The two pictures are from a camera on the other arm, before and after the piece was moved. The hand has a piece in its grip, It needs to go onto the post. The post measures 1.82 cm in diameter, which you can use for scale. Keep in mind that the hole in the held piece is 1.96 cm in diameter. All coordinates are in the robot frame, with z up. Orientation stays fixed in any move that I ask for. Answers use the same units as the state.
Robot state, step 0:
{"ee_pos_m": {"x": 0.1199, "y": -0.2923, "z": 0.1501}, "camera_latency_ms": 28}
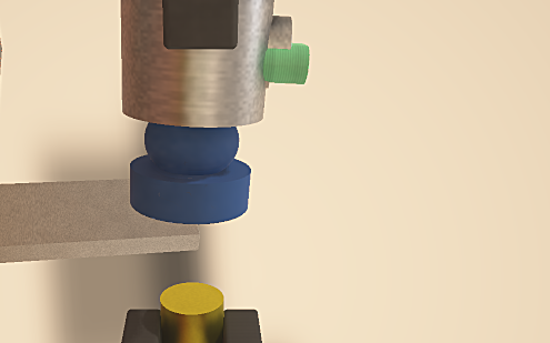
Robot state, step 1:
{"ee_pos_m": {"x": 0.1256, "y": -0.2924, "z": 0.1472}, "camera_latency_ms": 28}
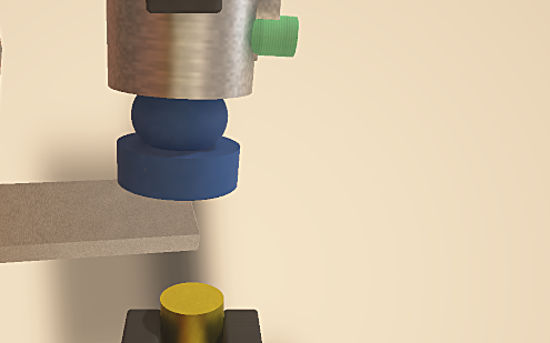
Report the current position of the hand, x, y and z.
{"x": 0.1256, "y": -0.2924, "z": 0.1472}
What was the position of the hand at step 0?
{"x": 0.1199, "y": -0.2923, "z": 0.1501}
